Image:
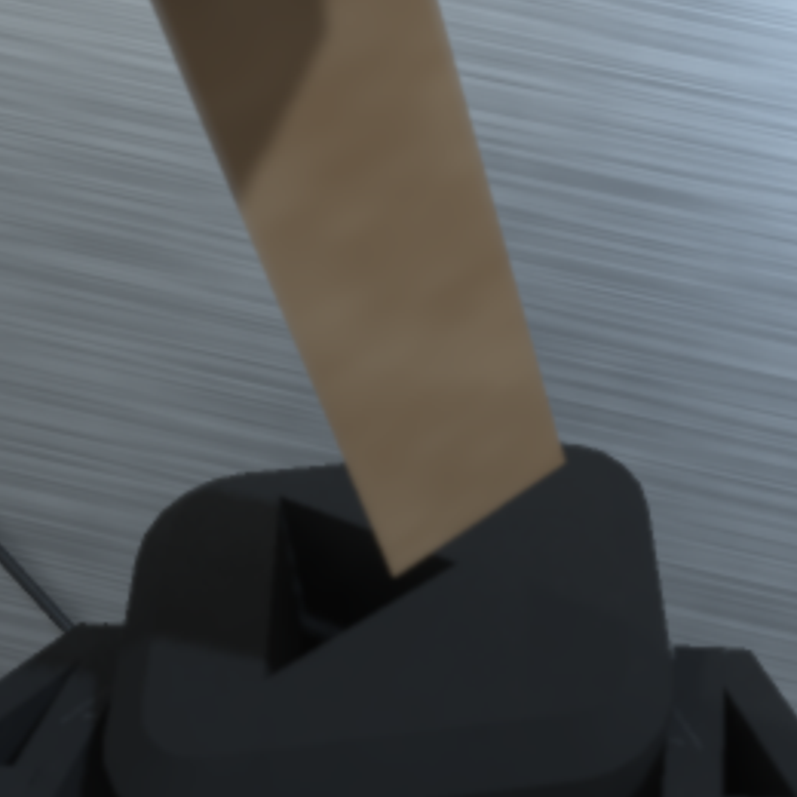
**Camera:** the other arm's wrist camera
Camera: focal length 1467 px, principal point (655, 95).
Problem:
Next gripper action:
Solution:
Swing the held triangular piece's back end 8 deg right, pivoting on its tip. Move the held triangular piece 7 mm left and 4 mm away from the camera. Then slide it straight in.
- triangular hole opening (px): (334, 576)
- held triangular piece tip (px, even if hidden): (455, 488)
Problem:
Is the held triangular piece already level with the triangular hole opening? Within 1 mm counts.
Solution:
no
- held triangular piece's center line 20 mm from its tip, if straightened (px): (423, 209)
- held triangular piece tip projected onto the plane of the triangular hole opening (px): (469, 611)
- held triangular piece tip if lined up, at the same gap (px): (309, 453)
